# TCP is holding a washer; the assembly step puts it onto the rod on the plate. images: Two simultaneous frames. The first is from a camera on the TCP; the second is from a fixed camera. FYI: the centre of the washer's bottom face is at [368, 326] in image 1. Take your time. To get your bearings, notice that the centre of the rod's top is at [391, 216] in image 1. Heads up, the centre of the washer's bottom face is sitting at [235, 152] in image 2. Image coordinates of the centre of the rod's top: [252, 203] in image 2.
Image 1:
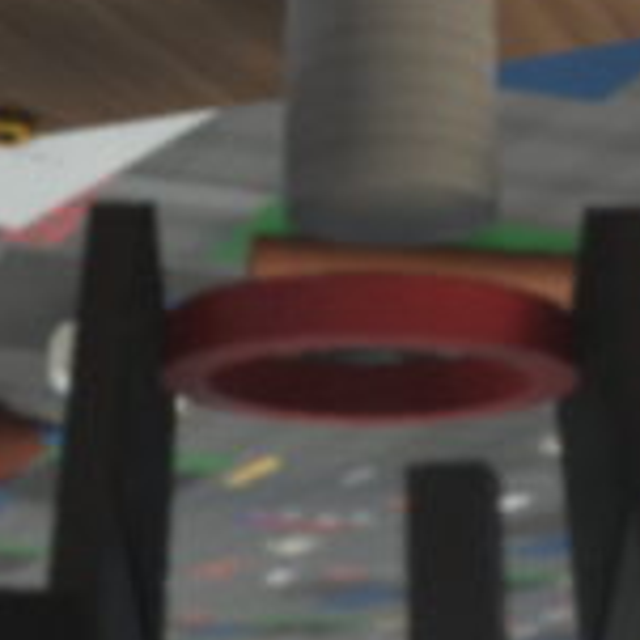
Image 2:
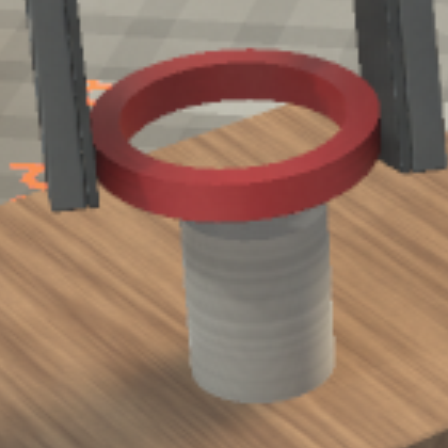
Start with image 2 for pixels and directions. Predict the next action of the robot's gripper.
It's lined up and straight, so push it straight on.
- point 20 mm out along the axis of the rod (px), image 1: [395, 512]
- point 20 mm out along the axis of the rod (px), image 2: [241, 15]
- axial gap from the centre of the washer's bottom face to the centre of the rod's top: 7 mm
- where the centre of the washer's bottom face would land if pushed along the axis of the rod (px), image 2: [240, 216]
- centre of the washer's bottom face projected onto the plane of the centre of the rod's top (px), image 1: [368, 226]
